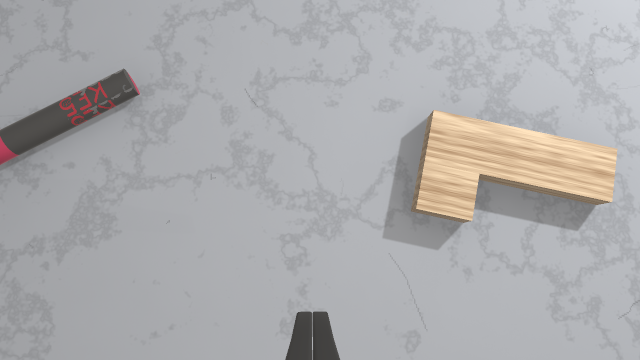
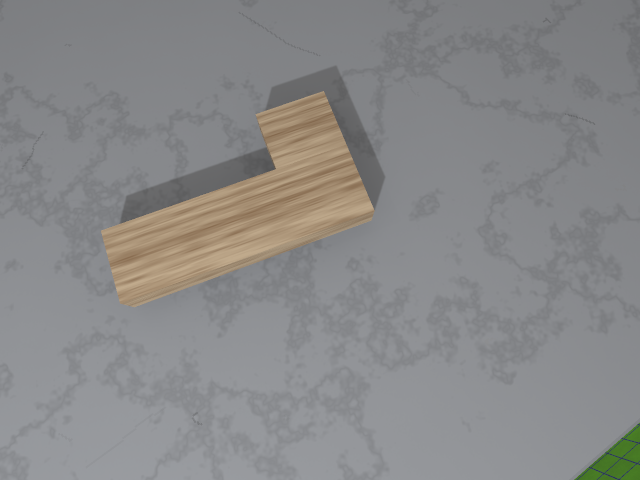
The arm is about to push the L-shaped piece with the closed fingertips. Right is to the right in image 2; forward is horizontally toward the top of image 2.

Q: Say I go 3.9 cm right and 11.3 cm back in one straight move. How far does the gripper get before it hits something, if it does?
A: All the way
